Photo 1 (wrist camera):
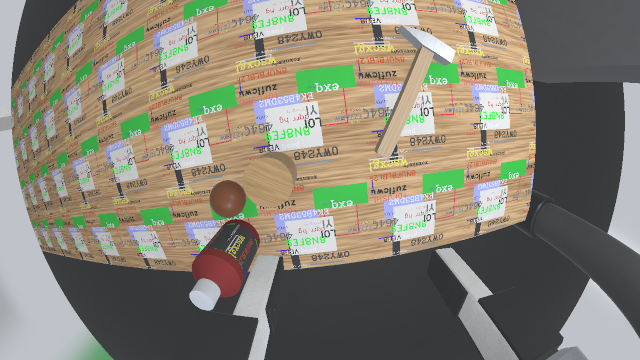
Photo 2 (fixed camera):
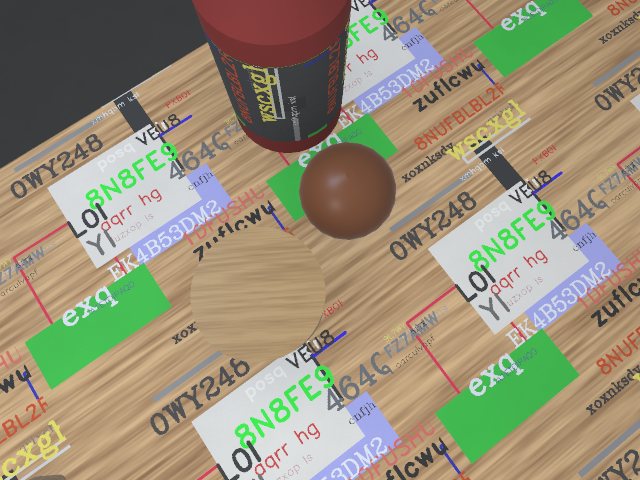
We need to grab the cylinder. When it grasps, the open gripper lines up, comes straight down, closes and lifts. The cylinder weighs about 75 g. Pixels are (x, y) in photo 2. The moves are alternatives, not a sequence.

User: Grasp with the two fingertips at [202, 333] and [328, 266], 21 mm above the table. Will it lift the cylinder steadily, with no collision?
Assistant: Yes.

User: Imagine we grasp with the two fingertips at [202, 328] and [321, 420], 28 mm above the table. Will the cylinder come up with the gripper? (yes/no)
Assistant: no

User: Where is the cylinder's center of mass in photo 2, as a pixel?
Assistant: [265, 297]

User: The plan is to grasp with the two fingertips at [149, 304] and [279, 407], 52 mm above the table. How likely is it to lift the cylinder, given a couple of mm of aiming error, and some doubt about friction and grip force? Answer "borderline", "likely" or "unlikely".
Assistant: unlikely

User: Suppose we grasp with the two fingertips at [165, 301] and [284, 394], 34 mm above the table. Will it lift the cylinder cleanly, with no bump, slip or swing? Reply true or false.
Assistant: false

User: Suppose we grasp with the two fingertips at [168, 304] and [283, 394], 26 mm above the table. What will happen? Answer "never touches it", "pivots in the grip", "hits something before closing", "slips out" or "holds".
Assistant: slips out

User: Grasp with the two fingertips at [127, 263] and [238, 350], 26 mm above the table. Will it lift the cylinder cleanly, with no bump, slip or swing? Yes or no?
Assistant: No

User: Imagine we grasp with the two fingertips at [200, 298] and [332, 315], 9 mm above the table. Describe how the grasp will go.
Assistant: It's held firmly, and lifts cleanly.

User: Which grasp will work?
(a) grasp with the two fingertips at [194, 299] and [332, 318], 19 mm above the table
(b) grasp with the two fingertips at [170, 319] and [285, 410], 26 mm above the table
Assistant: (a)

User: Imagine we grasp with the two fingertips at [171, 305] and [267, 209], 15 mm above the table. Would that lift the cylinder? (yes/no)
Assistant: no

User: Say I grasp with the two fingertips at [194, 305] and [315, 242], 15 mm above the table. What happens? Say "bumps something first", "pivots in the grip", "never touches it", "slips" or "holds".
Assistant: bumps something first

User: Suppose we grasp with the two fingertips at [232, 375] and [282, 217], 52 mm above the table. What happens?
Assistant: The fingers miss it, and close on air.
